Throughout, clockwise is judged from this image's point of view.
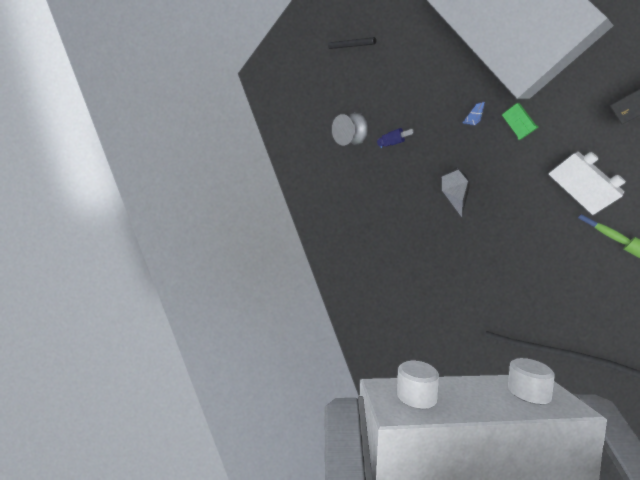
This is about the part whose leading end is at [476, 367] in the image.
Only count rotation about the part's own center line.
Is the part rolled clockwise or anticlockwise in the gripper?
anticlockwise

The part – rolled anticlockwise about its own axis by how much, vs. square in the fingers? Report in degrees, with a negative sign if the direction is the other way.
4.0
